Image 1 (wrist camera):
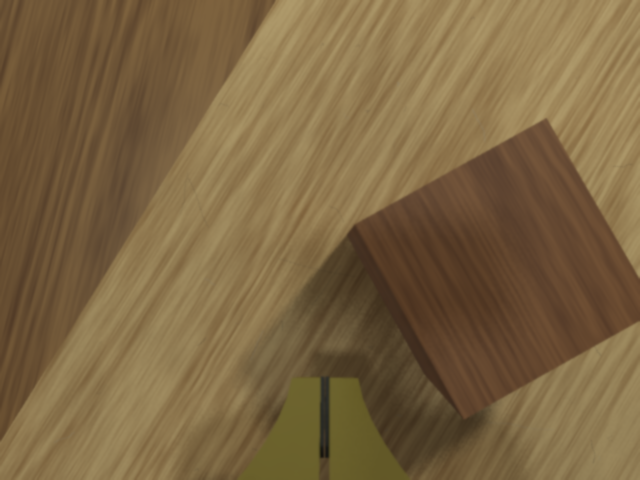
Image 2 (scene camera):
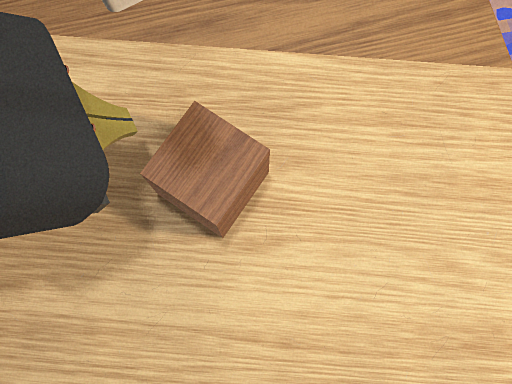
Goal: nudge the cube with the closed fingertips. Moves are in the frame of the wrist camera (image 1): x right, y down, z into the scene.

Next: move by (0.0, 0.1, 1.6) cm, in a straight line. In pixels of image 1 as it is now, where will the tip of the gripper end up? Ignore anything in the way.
(324, 369)

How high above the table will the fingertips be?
3.1 cm

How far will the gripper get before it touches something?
All the way
